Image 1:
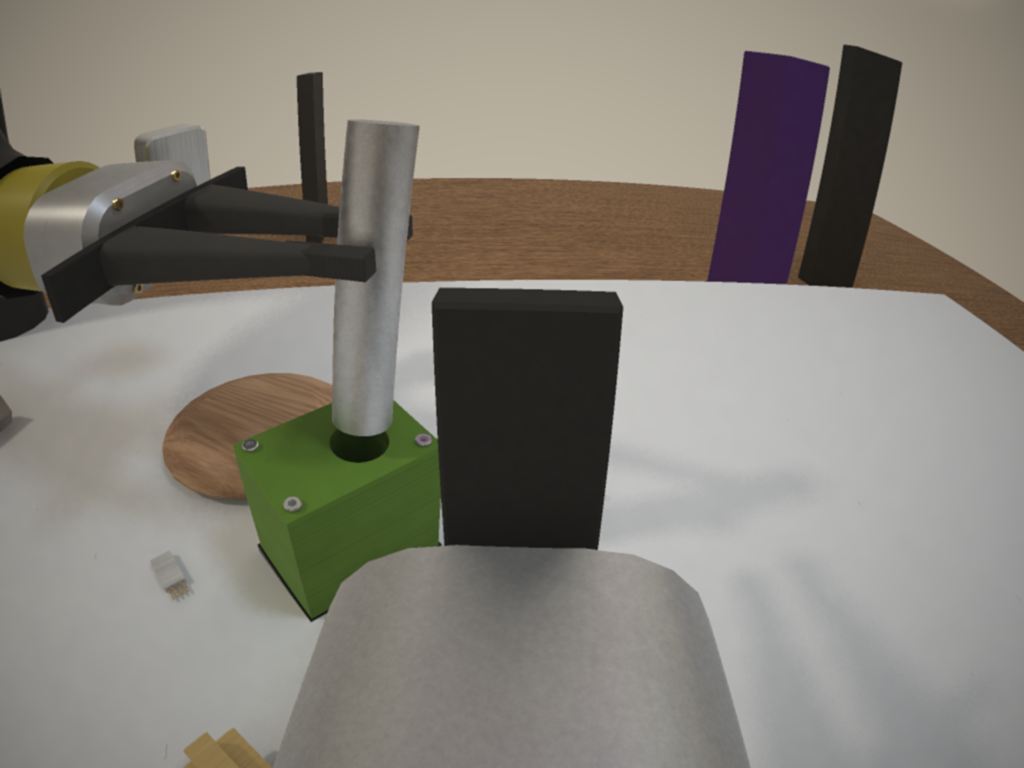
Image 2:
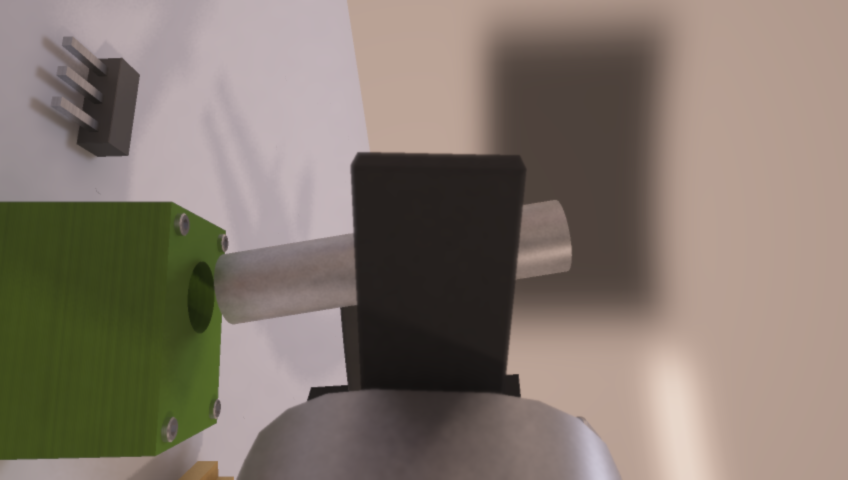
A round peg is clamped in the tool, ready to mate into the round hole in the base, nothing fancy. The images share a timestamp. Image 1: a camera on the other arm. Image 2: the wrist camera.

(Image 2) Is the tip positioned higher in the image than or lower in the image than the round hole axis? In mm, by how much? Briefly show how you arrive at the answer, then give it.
Tip at (230, 289), round hole at (201, 297)
Gap along the axis ≈ 9.0 mm
Pushed straight in, it lands at (201, 289)
Its miss has a component of 7.9 px up in the image
Scale that way ≈ 3.18 px/mm
Offset = 7.9 / 3.18 = 2.5 mm
Answer: 2.5 mm higher
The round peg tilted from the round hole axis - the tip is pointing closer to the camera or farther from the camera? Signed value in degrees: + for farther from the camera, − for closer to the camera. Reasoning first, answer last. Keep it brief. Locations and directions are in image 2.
If it were straight, the round peg would be seen about 72° from end-on
It's seen about 68° from end-on
Its back end leans 72 - 68 = 4° closer to the camera, so its tip points farther from the camera
Answer: 4
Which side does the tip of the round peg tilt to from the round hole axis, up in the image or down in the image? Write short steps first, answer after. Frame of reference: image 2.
Tip at (230, 289)
50 mm back along its center line: (385, 263)
If it were straight, that would be at (388, 287)
The difference has a component of 23.2 px up in the image
At about 3.16 px/mm, that's 23.2 / 3.16 = 7.3 mm
Its back end leans asin(7.3 / 50) = 8° that way, so its tip points down in the image
Answer: Down
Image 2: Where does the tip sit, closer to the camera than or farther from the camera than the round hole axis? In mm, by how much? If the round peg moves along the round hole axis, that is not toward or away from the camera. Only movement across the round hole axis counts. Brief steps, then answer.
Image 2: tip at (230, 289), round hole at (201, 297)
Image 1: tip at (362, 419), round hole at (359, 441)
Let g be the gap along the axis, d the offset away from image 2's camera, and s the offset downward in image 2
s ≈ -2.5 mm
In image 2 it looks 8.1 mm out along the axis: 0.94 g + 0.34 d = 8.1
In image 1 it looks 8.1 mm out along the axis: 0.74 g - 0.57 d - 0.37 s = 8.1
Solving: g = 9.0 mm, d = -1.0 mm
Answer: 1.0 mm closer
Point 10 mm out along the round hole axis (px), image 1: (358, 421)
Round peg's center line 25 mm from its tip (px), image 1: (364, 358)
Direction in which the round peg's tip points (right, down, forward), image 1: [-0.15, 0.88, 0.45]
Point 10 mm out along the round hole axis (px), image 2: (234, 296)
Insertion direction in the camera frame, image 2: [-1.00, 0.01, -0.05]
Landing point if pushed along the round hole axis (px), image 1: (363, 437)
